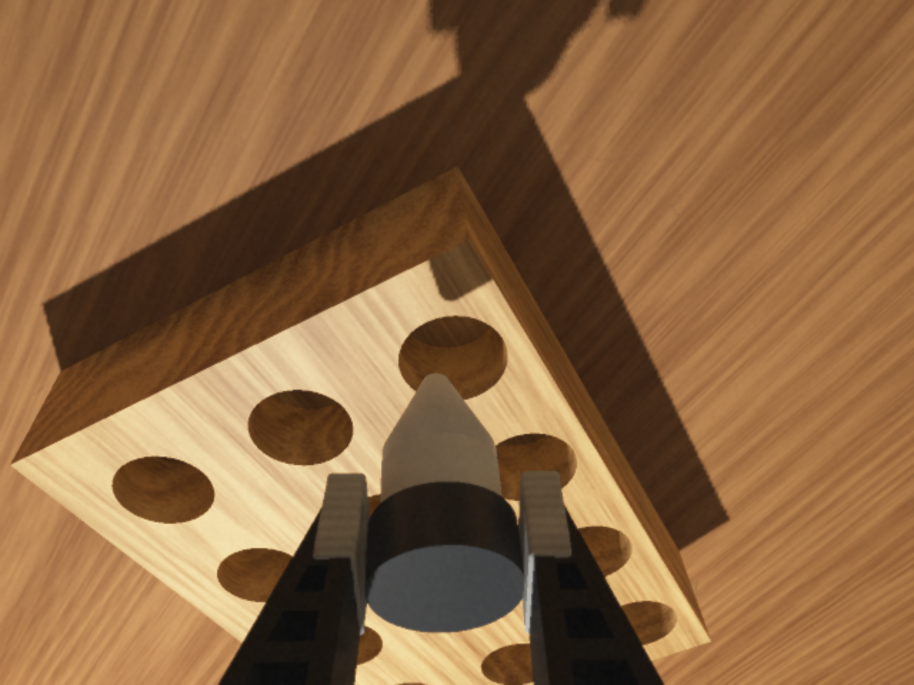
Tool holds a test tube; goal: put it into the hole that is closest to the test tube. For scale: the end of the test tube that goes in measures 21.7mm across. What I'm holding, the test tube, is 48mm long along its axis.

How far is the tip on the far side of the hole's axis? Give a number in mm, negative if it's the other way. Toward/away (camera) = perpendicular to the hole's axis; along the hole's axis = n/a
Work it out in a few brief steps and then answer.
Tip at [435, 382], hole at [453, 360]
Gap along the axis ≈ 16.4 mm
Pushed straight in, it lands at [432, 335]
Its miss has a component of 26.6 px nearer to the camera
Scale that way ≈ 3.44 px/mm
Offset = 26.6 / 3.44 = 7.7 mm
So: -7.7
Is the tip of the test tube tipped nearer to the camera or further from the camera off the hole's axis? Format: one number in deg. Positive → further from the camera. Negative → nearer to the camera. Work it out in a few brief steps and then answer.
Tip at [435, 382]
30 mm back along its center line: [441, 499]
If it were straight, that would be at [443, 492]
The difference has a component of 7.5 px further from the camera
At about 3.77 px/mm, that's 7.5 / 3.77 = 2.0 mm
Its rear end leans asin(2.0 / 30) = 4° that way, so its tip points nearer to the camera
So: -4
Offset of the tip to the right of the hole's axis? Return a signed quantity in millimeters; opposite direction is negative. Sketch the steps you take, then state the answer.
Tip at [435, 382], hole at [453, 360]
Gap along the axis ≈ 16.4 mm
Pushed straight in, it lands at [432, 335]
Its miss has a component of 18.6 px to the left
Scale that way ≈ 4.37 px/mm
Offset = 18.6 / 4.37 = 4.3 mm
So: -4.3
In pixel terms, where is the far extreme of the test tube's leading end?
[436, 391]
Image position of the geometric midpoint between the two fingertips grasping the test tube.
[444, 510]
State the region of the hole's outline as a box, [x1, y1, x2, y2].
[398, 316, 507, 401]
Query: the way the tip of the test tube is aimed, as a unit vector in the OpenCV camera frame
[-0.05, -0.65, 0.76]
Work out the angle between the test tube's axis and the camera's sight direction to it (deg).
44°
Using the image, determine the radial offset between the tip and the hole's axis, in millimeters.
8.8 mm
